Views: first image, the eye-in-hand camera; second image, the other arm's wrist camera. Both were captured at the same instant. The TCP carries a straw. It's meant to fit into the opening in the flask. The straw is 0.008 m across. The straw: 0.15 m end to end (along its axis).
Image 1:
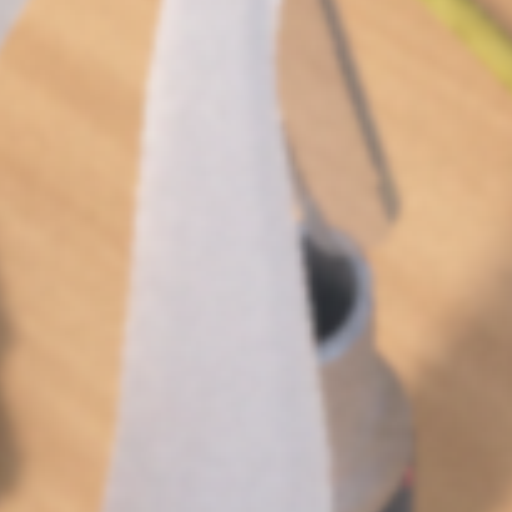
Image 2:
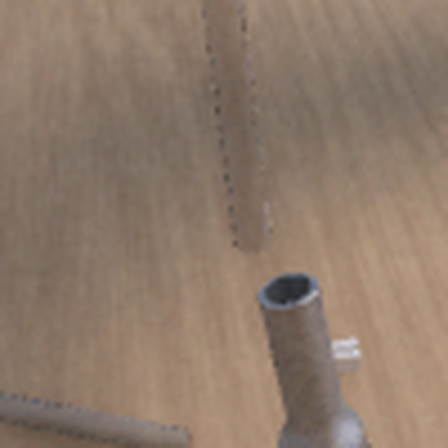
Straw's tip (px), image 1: (352,208)
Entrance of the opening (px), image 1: (298,291)
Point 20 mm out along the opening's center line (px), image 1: (288,202)
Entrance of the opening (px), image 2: (287,289)
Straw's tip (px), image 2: (252,241)
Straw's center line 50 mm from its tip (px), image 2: (224,22)
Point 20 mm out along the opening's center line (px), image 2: (268,206)
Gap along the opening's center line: 11.7 mm
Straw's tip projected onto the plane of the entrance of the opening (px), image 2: (263,289)
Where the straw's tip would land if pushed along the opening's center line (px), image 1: (355,259)
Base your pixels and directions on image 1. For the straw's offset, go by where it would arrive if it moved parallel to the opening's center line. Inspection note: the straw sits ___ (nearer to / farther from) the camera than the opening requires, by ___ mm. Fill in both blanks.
Farther from, 2.0 mm
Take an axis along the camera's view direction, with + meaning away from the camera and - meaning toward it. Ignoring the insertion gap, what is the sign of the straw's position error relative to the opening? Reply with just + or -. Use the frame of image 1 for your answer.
+
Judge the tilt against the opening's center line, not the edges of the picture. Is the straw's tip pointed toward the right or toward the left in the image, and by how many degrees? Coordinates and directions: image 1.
Toward the right, 6°
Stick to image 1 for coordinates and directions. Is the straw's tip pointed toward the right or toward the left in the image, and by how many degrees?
Toward the right, 6°
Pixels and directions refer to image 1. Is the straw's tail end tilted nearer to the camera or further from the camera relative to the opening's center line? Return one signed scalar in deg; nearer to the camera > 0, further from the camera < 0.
1
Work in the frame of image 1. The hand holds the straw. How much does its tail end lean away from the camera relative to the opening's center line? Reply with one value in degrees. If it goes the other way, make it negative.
-1
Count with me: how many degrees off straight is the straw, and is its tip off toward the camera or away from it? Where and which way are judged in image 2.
4 degrees, away from the camera.
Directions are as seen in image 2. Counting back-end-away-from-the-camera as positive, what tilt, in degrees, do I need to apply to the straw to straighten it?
4 degrees
